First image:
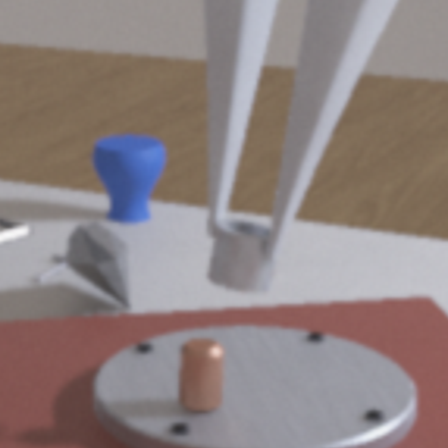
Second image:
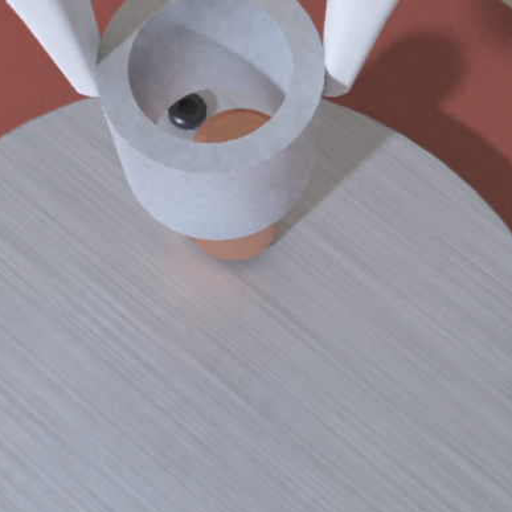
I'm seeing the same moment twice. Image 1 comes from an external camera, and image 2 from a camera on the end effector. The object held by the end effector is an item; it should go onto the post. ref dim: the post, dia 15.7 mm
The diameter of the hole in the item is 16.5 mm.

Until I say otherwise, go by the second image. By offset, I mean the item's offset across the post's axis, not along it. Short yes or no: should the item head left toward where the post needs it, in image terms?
No

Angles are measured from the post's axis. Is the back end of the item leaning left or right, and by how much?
Left, 6°

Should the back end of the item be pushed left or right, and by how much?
Right, 6°

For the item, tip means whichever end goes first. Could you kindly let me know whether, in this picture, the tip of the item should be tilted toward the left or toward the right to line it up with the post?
The tip should be tilted toward the left.

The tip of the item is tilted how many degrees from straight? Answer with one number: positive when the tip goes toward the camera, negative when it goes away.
-8°

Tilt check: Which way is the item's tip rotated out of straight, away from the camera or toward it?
The tip is rotated 8° away from the camera.

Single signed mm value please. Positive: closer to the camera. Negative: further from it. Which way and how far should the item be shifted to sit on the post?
-14

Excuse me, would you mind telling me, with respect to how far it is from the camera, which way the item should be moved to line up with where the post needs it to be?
Farther from the camera

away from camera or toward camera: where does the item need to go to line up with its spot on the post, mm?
away from camera, 14 mm
